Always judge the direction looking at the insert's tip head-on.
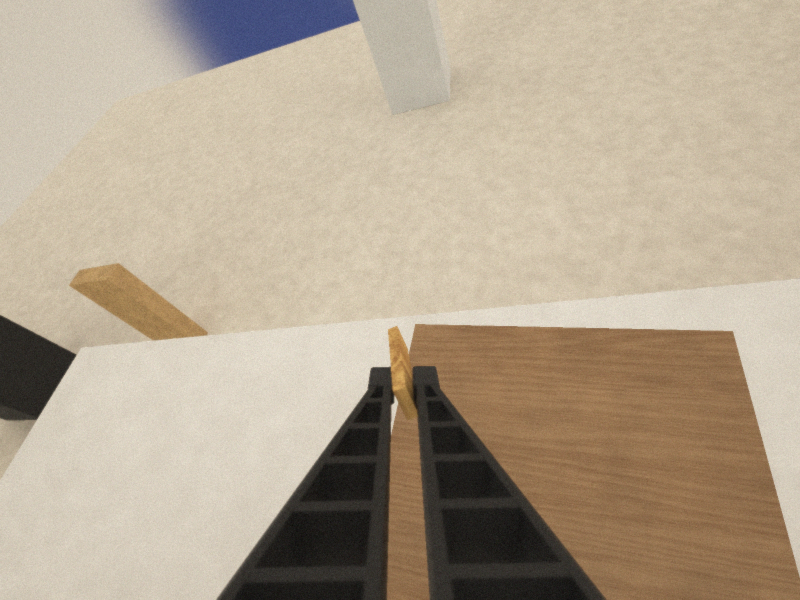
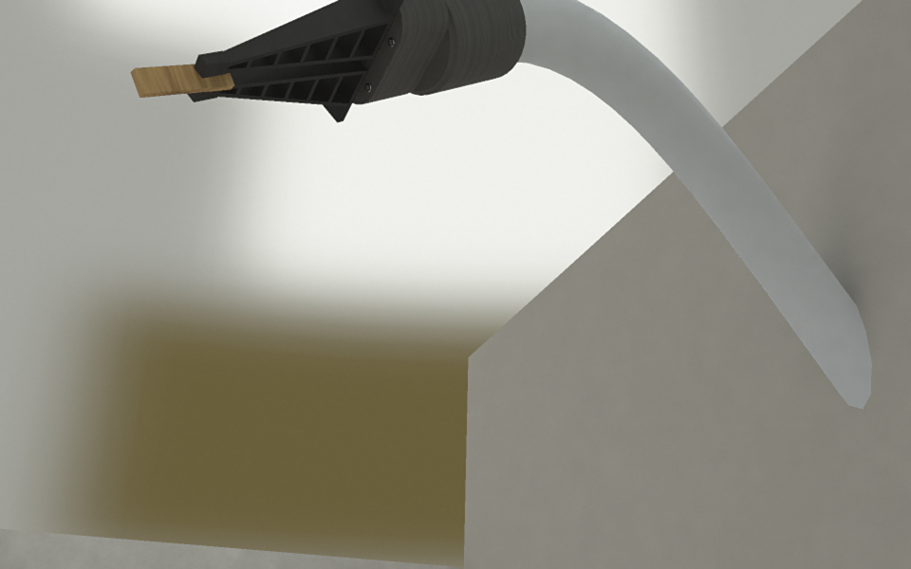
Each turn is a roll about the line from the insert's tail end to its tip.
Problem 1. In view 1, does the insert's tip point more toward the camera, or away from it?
Away
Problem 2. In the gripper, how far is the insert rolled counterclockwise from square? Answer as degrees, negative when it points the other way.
-21
